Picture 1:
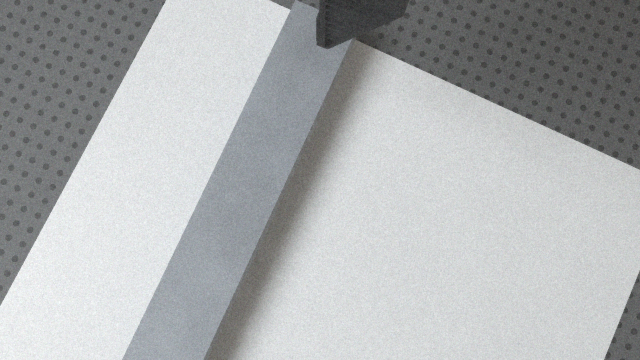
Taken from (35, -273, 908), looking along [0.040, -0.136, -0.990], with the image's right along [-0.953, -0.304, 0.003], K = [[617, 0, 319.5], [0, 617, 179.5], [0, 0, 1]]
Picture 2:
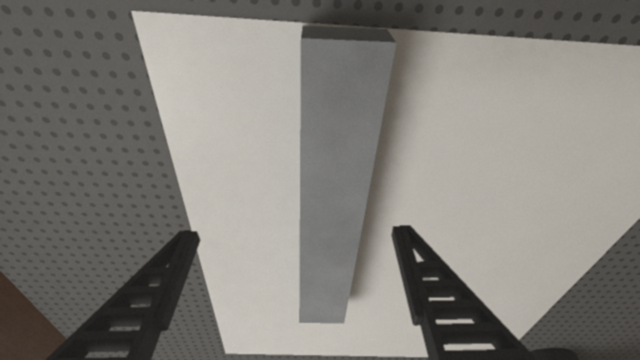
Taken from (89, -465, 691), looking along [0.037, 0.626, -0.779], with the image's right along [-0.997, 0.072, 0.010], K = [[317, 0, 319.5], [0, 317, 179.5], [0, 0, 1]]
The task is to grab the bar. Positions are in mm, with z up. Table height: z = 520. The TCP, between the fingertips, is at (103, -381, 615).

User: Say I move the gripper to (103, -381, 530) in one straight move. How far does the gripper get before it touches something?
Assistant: About 73 mm

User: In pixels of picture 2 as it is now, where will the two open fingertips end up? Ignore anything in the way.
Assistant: (242, 120) and (363, 116)
